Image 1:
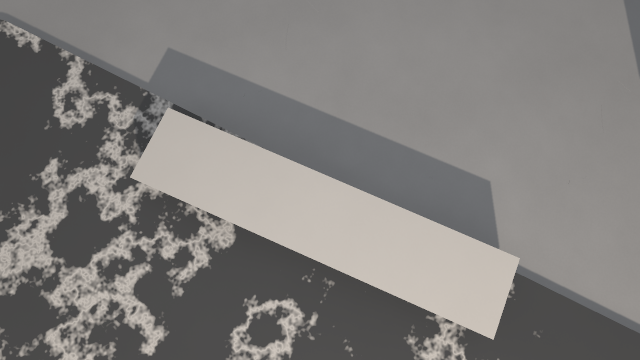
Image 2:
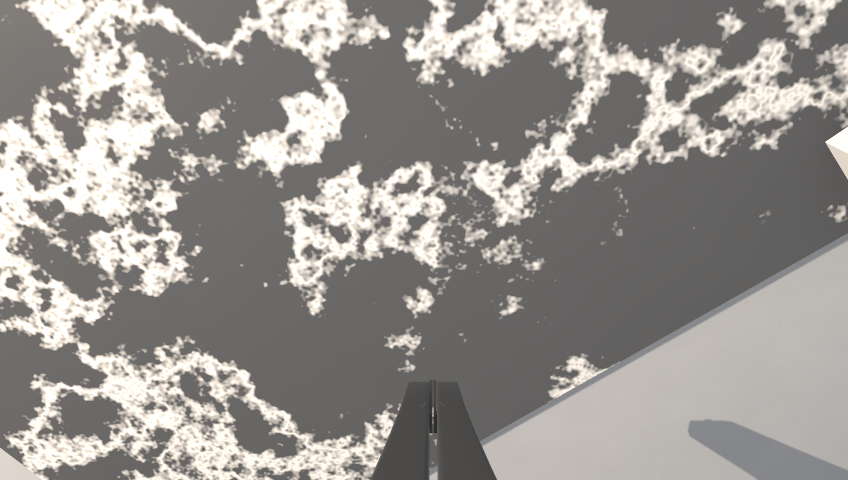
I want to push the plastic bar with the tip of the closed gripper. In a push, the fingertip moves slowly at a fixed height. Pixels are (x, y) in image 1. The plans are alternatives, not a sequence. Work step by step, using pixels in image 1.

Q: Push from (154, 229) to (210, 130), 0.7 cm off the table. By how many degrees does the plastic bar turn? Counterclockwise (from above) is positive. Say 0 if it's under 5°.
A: Center of mass: (321, 218)
Looking along the push, its line passes 7.1 cm left of the center of mass.
Pushing on the left turns it clockwise.
Answer: -22

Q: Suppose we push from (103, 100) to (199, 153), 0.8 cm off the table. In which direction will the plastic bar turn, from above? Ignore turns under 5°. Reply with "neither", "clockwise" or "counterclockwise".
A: Center of mass: (321, 218)
Looking along the push, its line passes 0.1 cm right of the center of mass.
That leaves almost no lever to turn it.
Answer: neither

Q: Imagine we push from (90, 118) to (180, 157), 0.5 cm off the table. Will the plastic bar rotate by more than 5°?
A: Center of mass: (321, 218)
The line of the push goes through the center of mass.
That leaves almost no lever to turn it.
Answer: No
